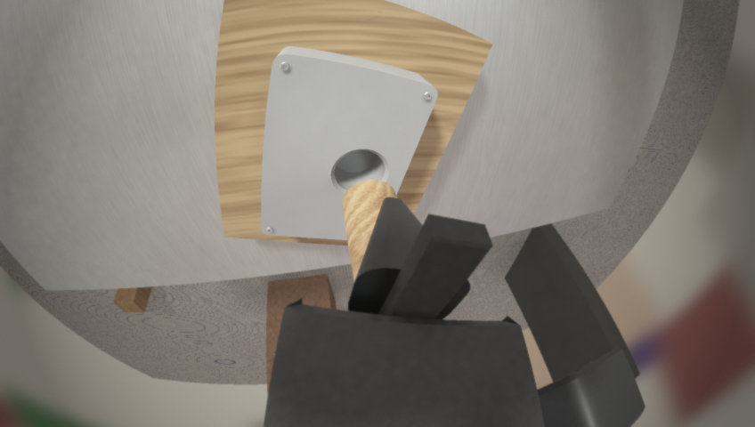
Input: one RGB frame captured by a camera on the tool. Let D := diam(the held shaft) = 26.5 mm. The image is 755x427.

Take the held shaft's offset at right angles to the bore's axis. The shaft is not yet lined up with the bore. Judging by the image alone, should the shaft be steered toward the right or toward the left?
Toward the left
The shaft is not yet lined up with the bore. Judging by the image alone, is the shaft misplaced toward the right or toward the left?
Toward the right
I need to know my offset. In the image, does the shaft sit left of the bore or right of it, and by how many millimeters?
Right of it, 1.1 mm
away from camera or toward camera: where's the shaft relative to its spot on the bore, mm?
away from camera, 1.0 mm
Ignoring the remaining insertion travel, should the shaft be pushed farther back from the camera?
No.
